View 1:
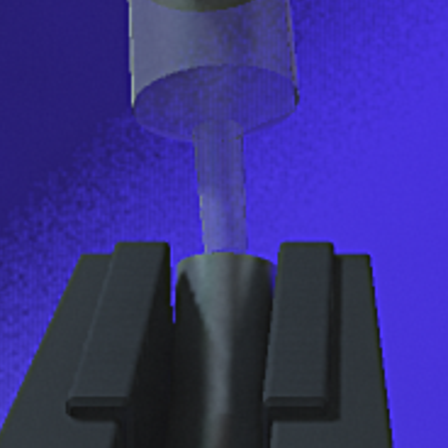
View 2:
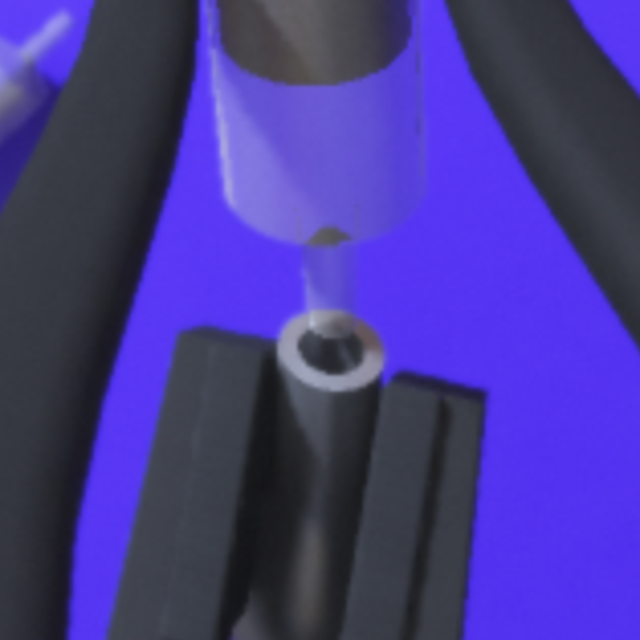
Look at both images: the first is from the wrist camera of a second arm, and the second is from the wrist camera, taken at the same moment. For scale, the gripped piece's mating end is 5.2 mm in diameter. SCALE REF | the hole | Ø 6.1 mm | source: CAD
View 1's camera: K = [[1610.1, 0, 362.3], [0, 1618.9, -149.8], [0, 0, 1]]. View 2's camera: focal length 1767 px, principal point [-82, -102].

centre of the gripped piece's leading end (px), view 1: [226, 256]
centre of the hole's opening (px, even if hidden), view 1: [226, 267]
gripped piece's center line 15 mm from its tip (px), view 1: [217, 118]
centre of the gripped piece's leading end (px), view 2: [333, 323]
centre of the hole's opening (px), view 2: [331, 348]
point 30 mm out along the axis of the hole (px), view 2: [350, 103]
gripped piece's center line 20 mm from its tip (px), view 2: [322, 149]
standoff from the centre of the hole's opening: 1.6 mm
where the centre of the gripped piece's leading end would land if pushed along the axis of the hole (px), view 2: [332, 334]
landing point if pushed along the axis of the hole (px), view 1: [225, 273]
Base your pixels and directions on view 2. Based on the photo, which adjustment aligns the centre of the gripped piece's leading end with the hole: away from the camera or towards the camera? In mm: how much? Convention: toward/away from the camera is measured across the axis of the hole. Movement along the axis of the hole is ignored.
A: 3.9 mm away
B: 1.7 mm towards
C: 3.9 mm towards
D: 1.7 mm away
B
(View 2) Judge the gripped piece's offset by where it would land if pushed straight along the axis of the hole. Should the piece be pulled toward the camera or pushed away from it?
pulled
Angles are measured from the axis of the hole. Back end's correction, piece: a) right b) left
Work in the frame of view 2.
a
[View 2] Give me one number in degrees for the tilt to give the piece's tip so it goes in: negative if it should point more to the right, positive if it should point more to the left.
+6°
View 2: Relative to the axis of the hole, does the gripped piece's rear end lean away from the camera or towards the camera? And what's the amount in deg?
5° away
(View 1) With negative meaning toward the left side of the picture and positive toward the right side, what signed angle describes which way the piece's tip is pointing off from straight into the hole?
+6°
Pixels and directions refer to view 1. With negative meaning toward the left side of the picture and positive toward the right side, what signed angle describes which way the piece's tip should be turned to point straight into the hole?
-6°
